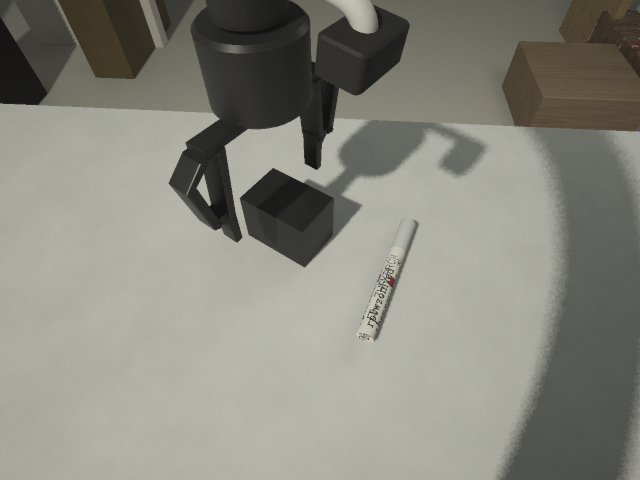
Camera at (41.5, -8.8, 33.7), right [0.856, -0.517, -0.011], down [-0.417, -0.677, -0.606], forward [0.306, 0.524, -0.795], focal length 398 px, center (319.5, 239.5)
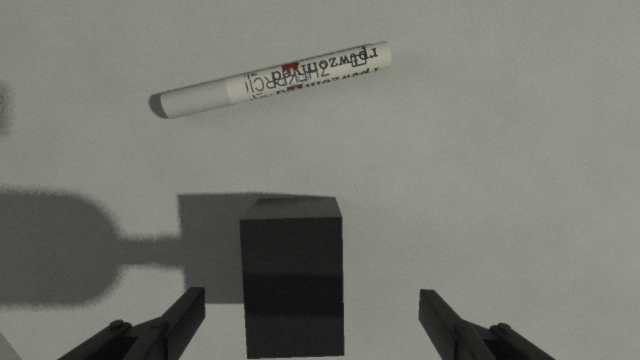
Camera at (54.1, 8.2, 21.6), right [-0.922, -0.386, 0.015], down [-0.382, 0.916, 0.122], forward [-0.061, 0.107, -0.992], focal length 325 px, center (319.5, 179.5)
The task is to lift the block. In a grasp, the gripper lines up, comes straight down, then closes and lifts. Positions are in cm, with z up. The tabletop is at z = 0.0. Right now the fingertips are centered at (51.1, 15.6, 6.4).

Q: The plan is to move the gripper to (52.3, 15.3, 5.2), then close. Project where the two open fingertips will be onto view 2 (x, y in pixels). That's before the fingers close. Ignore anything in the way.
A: (193, 278) and (394, 280)

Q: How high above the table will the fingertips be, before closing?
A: 5.2 cm

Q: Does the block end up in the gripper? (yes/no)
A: yes

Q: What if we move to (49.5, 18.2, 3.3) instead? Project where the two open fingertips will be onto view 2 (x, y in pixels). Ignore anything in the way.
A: (232, 324) and (409, 326)

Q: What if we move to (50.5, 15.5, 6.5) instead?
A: (217, 307) and (432, 309)

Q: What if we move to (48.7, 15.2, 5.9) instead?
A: (256, 306) and (462, 308)
